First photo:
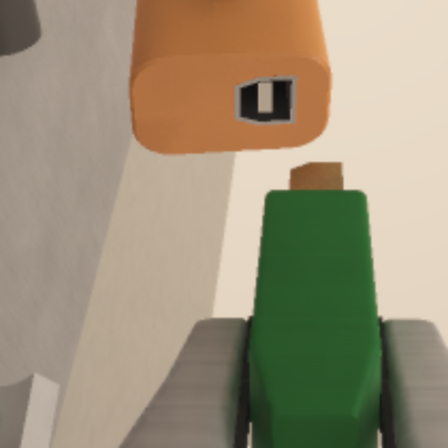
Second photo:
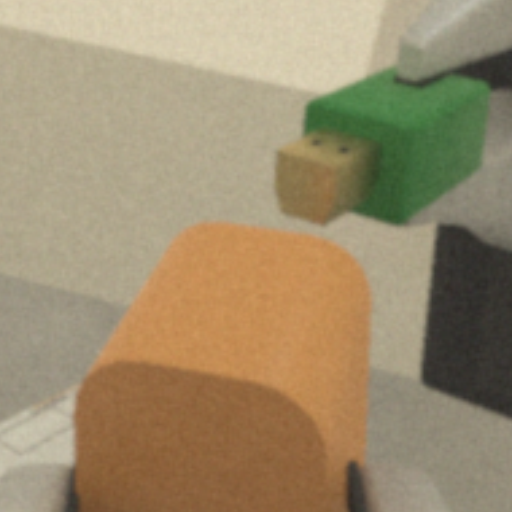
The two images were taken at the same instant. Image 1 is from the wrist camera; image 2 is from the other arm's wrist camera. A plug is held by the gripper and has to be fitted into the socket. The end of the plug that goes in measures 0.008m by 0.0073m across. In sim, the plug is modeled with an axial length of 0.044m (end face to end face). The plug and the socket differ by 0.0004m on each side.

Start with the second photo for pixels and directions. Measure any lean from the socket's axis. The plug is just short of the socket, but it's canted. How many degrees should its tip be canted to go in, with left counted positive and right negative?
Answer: -19°
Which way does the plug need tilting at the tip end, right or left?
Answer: Right
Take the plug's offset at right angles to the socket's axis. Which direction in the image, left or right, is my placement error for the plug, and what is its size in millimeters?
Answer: Left, 2.6 mm
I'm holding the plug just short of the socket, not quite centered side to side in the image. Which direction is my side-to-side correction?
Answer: Rightward.
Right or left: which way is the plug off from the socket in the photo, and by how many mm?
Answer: Left, 2.6 mm
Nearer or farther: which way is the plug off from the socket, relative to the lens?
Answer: Nearer
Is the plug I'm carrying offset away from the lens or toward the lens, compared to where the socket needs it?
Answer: It's offset toward the lens.
